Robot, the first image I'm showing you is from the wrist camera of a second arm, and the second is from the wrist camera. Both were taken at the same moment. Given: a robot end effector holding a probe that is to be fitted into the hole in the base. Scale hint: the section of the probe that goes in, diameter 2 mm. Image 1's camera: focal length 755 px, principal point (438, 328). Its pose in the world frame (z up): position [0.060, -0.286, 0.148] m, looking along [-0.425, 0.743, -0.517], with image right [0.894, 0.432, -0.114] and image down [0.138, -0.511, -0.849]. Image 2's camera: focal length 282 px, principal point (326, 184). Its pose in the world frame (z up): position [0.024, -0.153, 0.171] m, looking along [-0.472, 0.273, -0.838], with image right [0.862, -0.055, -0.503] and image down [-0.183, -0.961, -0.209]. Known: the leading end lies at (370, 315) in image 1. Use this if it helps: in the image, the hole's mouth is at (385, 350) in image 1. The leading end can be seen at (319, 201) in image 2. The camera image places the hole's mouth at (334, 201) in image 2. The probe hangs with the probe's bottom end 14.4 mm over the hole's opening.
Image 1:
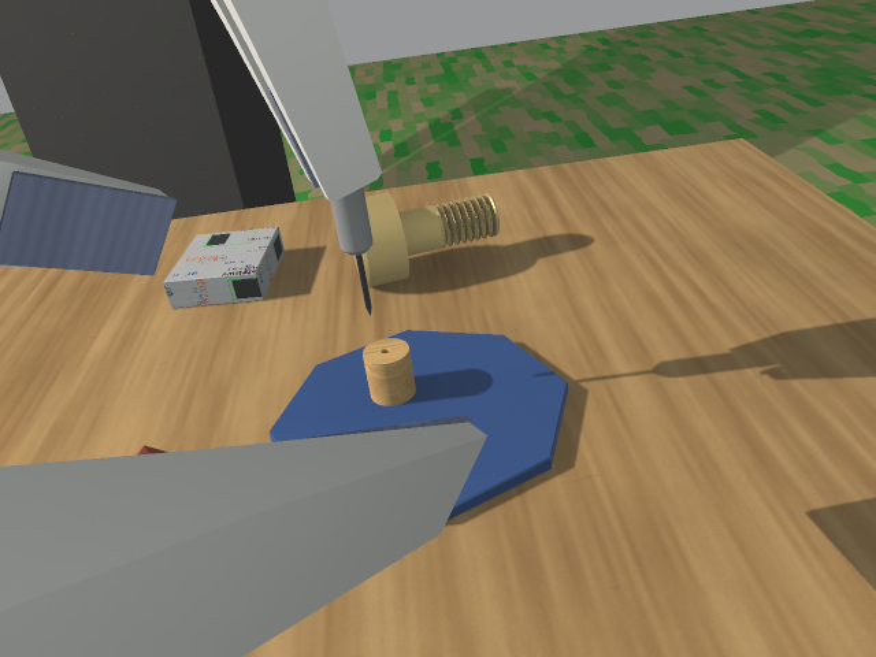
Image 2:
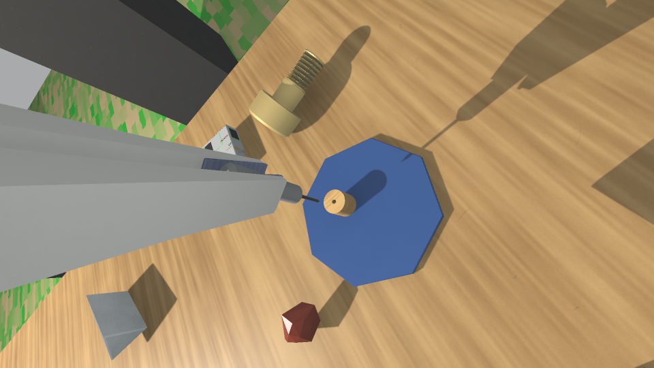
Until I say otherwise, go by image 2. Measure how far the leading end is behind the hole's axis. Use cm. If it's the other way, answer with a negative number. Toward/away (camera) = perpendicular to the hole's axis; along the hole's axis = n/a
0.1
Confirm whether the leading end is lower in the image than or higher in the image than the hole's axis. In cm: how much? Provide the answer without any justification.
Lower, 0.3 cm
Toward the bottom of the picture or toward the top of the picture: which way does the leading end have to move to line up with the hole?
Up
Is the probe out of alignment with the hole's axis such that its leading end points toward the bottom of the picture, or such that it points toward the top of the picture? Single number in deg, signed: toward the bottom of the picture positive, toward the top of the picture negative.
-0.2
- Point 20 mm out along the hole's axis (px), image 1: (376, 297)
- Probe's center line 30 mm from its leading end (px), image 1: (353, 227)
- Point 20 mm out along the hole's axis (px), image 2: (317, 195)
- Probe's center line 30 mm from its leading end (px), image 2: (288, 192)
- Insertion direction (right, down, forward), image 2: [0.50, 0.21, 0.84]
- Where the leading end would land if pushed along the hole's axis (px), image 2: (331, 205)
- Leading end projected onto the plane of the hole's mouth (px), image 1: (377, 353)
